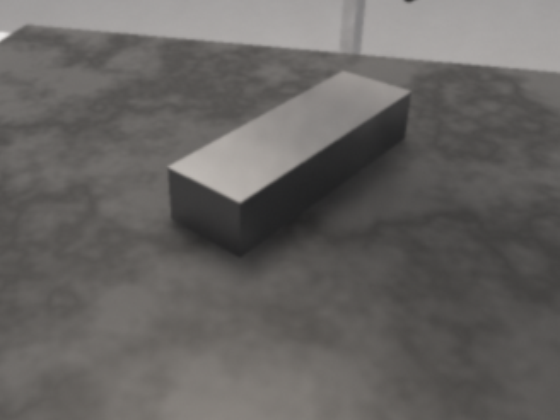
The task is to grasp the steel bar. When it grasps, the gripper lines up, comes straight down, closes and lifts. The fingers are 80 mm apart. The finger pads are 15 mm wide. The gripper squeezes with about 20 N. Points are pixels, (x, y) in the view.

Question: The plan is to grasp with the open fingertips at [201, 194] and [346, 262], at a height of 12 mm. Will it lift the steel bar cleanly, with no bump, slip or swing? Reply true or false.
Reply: false
